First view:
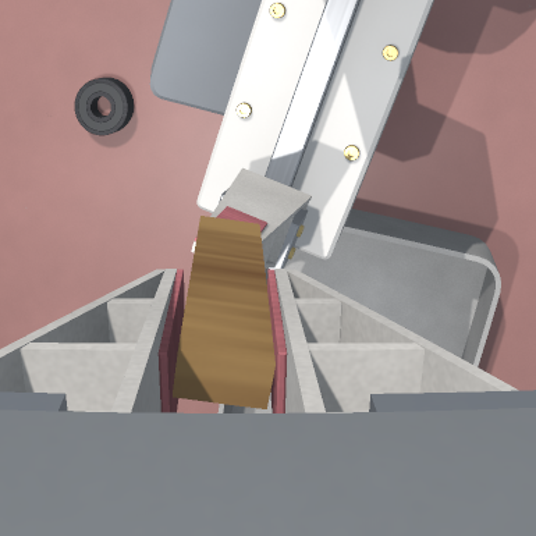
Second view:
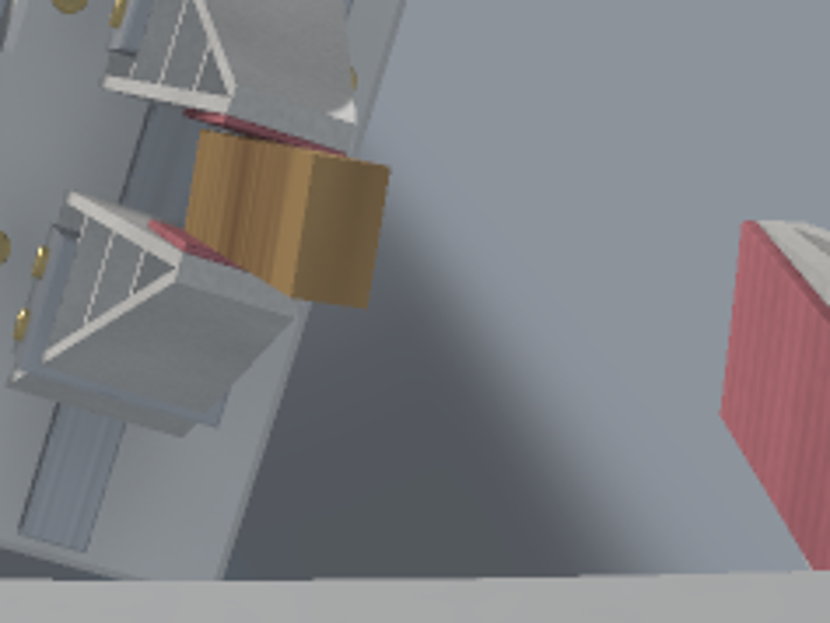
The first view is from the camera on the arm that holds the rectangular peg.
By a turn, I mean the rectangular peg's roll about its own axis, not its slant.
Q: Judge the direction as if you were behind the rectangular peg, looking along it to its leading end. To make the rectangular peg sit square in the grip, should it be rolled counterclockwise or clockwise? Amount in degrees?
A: 8° counterclockwise
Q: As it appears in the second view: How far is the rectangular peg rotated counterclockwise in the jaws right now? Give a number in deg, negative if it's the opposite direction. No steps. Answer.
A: 8
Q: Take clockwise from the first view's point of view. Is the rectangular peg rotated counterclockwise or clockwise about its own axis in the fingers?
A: Clockwise
